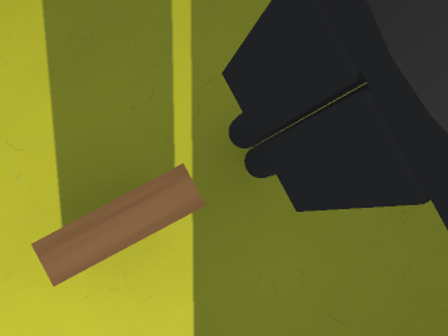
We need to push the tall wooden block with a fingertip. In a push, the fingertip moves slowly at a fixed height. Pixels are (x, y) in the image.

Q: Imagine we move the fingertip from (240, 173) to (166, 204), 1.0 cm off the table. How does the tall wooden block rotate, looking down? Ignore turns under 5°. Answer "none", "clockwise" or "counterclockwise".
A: none
